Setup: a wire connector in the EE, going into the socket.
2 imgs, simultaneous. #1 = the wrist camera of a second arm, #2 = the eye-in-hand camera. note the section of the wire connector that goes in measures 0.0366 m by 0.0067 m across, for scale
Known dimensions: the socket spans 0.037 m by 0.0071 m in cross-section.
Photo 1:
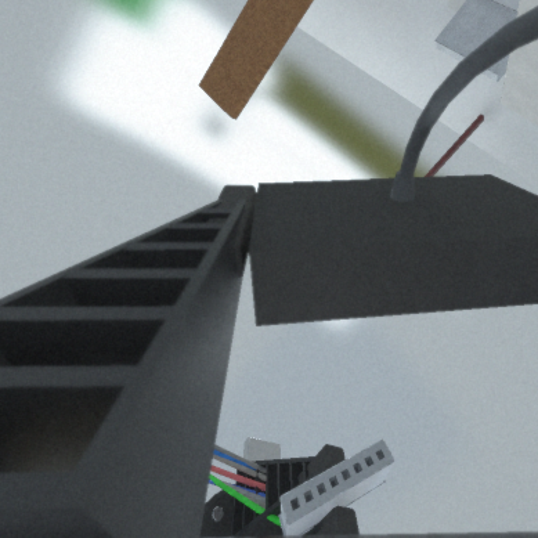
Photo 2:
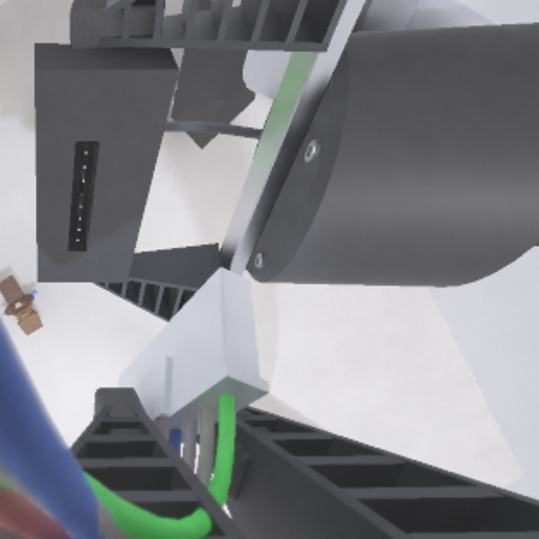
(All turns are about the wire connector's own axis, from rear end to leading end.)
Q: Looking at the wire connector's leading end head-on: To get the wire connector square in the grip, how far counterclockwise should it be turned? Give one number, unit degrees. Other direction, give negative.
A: -18
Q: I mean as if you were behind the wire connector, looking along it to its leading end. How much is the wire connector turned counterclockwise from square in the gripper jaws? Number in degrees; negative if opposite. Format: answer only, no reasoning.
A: -18
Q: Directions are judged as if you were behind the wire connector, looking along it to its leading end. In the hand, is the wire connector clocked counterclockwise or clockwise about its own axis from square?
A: clockwise
